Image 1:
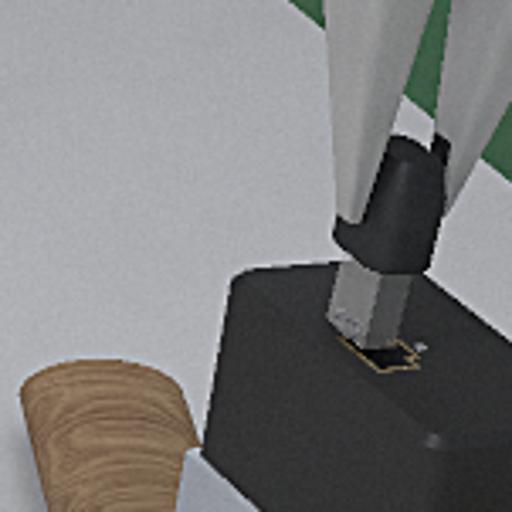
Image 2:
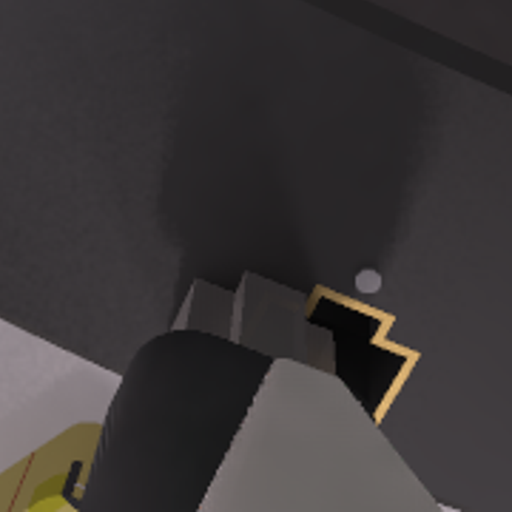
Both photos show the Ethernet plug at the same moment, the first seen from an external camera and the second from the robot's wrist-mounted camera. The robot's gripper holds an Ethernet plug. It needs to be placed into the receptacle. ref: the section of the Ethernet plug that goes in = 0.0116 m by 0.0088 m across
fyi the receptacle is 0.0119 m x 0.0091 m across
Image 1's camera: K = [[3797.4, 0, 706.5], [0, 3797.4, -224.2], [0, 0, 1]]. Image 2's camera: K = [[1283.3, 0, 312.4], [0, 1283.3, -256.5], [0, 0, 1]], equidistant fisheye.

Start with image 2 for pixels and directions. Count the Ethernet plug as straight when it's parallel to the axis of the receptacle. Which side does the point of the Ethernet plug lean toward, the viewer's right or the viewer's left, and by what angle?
The viewer's left, 2°
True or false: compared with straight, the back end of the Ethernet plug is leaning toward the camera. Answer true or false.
true
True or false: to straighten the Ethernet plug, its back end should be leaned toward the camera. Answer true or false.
false
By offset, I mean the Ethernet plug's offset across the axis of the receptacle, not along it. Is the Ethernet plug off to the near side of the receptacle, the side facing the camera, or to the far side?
near
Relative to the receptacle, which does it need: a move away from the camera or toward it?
away
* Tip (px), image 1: (359, 334)
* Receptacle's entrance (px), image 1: (378, 352)
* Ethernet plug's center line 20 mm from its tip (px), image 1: (386, 227)
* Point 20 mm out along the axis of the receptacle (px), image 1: (399, 244)
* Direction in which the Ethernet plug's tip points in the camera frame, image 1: [-0.25, 0.94, 0.22]
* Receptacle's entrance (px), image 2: (321, 363)
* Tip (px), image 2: (248, 337)
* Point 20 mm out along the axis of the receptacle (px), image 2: (314, 505)
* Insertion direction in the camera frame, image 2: [0.03, -0.03, 1.00]
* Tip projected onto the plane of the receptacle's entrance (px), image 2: (248, 334)
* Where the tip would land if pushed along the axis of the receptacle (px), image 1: (359, 337)
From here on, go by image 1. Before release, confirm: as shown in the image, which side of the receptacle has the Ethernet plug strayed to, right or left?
Left
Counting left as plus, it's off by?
3.8 mm
